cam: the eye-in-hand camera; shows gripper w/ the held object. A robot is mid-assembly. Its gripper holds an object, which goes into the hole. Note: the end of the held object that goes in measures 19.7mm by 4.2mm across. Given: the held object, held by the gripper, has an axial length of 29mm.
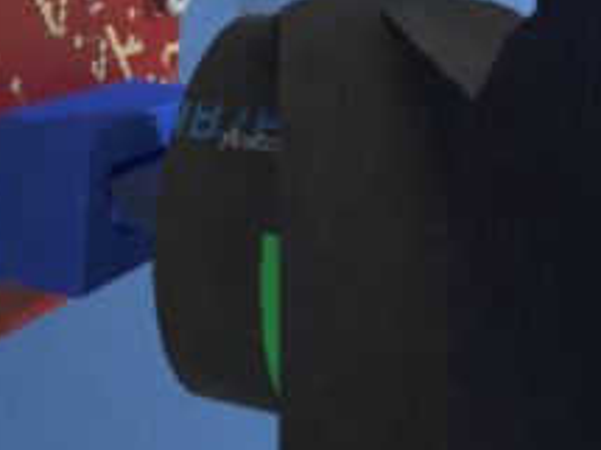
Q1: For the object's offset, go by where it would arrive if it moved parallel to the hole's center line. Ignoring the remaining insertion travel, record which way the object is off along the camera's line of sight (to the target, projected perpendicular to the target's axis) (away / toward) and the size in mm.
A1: Toward, 3.0 mm
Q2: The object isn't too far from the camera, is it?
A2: No, it isn't.
